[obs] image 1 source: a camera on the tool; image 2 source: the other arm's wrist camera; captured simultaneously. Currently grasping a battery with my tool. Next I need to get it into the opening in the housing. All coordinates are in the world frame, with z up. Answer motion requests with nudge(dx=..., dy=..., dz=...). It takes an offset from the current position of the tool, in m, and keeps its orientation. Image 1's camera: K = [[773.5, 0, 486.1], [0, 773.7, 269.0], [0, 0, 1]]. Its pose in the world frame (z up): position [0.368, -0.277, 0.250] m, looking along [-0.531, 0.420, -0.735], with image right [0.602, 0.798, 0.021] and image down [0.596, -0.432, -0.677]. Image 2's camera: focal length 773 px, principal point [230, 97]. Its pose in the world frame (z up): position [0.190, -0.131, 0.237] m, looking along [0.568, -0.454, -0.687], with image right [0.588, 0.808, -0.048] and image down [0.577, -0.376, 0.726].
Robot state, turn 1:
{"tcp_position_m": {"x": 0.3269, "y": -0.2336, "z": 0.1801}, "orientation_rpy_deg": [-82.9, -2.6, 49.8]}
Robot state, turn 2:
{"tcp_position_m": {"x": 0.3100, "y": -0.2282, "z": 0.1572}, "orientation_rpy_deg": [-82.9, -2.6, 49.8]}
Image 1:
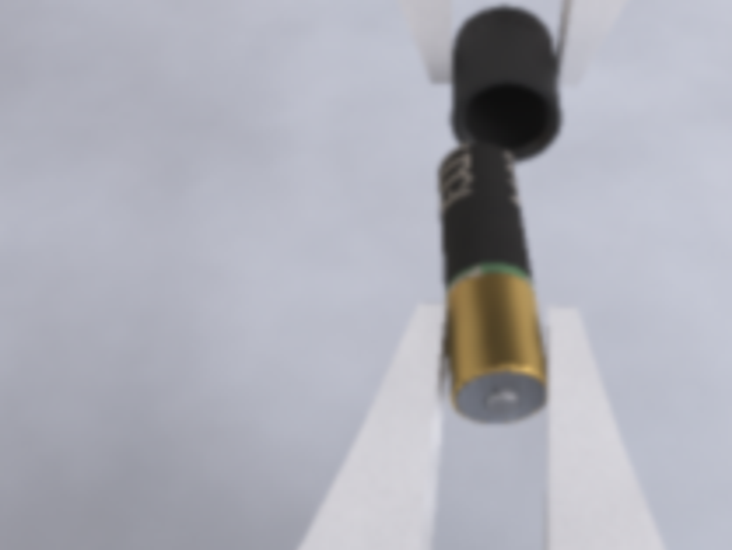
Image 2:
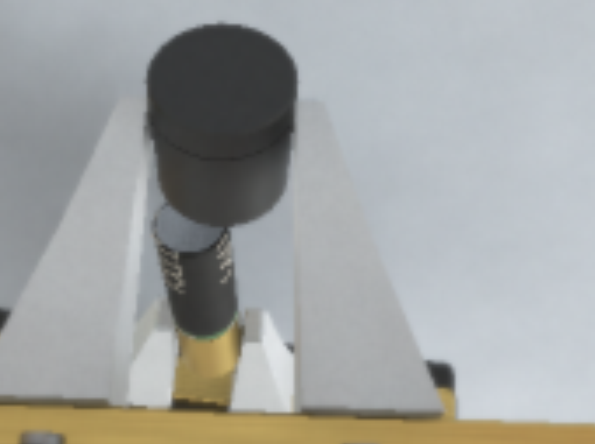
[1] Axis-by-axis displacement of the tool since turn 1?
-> {"x": -0.0169, "y": 0.0054, "z": -0.0229}
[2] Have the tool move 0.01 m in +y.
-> nudge(dx=0.0000, dy=0.0100, dz=0.0000)
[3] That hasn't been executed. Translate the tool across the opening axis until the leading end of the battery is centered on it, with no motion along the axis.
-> nudge(dx=0.0035, dy=0.0049, dz=-0.0013)
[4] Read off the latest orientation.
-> [-82.9, -2.6, 49.8]
